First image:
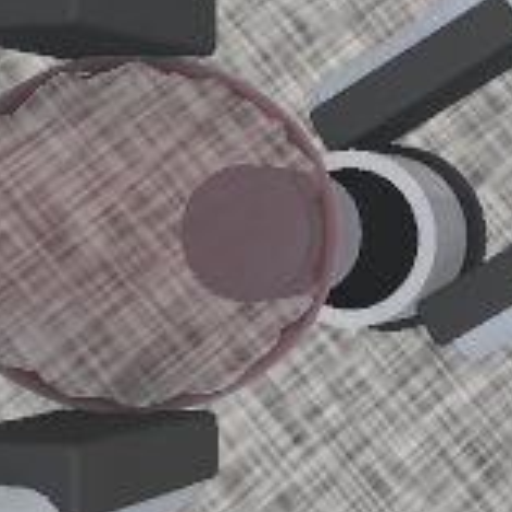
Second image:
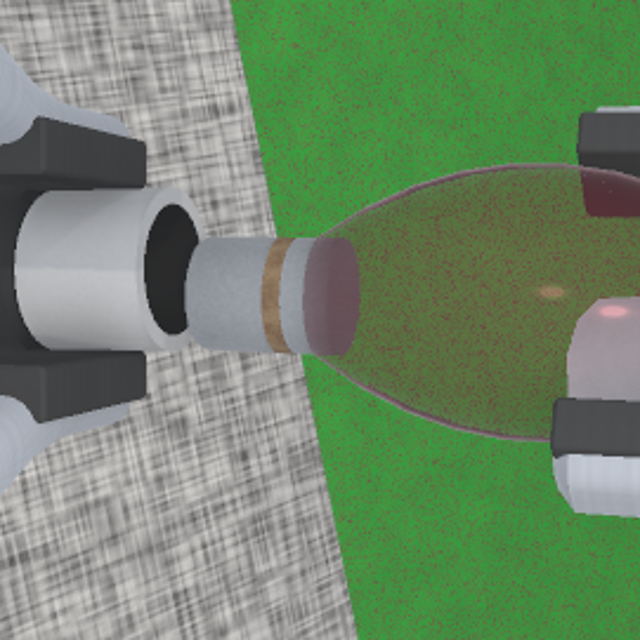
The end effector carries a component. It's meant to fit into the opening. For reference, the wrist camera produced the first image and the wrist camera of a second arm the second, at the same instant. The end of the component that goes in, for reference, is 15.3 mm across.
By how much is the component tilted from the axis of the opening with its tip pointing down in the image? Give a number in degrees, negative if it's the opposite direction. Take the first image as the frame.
0

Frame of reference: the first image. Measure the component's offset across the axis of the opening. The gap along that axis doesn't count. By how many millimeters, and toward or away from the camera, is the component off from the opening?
5 mm away from the camera.

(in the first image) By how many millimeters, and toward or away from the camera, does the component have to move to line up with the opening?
5 mm toward the camera.

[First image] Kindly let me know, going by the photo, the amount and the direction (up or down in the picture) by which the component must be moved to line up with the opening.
Down, 1 mm

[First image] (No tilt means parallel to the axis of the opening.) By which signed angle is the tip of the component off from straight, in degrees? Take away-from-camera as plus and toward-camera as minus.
-2°

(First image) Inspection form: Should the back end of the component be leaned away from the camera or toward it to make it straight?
The back end should be leaned 2° toward the camera.
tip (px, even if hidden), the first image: (303, 233)
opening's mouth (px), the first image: (349, 238)
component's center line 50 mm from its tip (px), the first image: (121, 234)
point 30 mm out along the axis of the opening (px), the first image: (271, 241)
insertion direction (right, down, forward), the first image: [0.18, 0.01, 0.98]
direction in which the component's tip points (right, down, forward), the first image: [0.22, 0.01, 0.98]
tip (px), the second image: (206, 293)
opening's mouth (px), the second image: (174, 269)
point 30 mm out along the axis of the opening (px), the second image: (394, 269)
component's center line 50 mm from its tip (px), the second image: (583, 303)
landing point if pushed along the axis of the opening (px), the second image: (187, 292)
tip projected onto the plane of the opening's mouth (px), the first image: (310, 232)
